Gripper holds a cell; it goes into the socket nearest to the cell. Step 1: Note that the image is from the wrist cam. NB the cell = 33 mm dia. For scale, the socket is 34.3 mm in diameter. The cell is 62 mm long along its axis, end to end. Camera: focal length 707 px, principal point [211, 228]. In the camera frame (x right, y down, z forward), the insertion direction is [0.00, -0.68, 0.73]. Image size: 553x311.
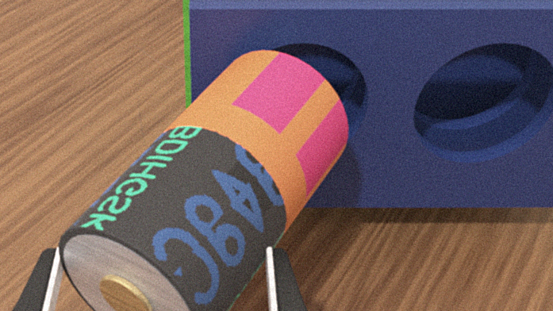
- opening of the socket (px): [297, 106]
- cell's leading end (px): [283, 113]
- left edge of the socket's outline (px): [228, 118]
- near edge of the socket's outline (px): [288, 44]
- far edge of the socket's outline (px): [305, 161]
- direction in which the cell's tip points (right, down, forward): [0.52, -0.64, 0.56]
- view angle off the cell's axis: 45 degrees
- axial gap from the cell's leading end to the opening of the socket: 8.7 mm
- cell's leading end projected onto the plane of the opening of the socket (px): [280, 93]
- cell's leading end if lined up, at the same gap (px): [300, 127]
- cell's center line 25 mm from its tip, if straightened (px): [291, 181]
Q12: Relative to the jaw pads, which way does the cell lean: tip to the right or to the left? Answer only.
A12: right
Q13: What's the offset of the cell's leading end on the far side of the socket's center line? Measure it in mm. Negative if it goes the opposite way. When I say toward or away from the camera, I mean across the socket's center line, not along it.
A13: -4.6
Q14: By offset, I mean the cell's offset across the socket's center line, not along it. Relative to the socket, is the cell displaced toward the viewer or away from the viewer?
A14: Toward the viewer
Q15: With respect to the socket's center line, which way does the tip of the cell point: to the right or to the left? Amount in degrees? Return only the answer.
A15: right, 32 degrees
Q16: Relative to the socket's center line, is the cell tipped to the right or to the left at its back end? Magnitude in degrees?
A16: left, 32 degrees
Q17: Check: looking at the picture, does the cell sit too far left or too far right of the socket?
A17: Too far left
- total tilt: 32 degrees
